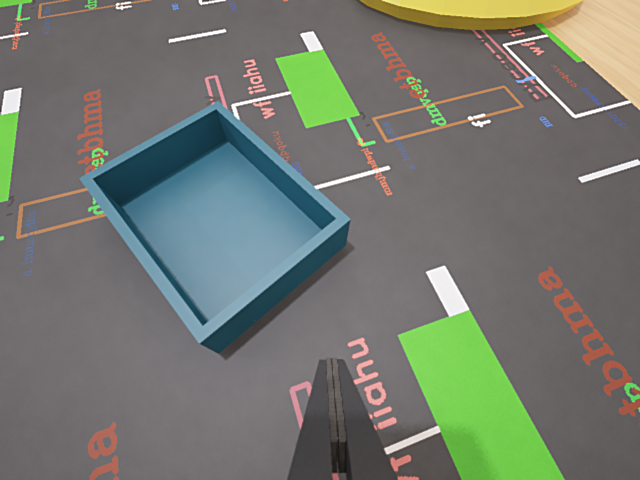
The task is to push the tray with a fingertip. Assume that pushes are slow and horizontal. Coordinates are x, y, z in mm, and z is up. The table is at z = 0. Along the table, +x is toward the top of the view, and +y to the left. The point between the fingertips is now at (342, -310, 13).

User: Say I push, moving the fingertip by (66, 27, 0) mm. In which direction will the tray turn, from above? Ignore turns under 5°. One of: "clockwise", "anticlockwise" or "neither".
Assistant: anticlockwise
